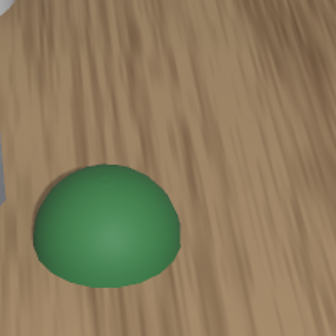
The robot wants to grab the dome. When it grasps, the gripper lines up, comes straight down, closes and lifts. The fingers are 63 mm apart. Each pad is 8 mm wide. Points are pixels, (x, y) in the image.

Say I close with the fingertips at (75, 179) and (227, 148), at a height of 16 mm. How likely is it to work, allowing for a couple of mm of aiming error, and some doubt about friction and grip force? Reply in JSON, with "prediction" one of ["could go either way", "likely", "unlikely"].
{"prediction": "unlikely"}
